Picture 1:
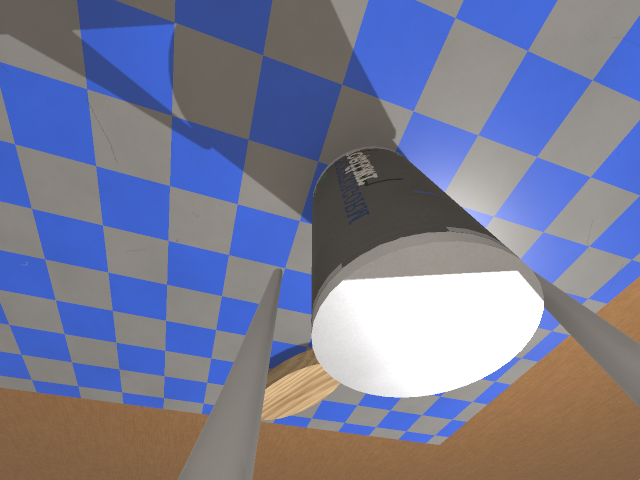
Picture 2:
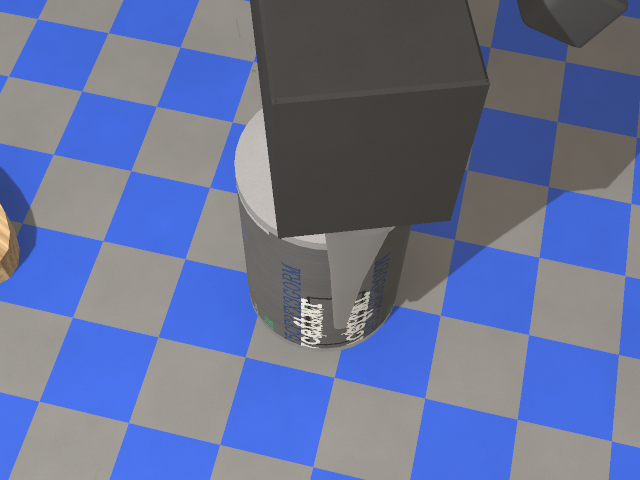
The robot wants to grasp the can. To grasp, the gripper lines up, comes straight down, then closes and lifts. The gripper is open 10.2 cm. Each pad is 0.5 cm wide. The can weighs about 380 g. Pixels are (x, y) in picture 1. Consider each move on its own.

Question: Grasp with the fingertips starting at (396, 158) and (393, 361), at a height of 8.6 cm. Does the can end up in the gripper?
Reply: Yes.

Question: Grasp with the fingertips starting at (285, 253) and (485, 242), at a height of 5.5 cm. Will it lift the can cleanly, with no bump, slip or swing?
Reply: Yes.

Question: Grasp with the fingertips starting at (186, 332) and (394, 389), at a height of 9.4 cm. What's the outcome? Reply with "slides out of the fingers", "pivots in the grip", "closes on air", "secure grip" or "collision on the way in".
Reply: closes on air
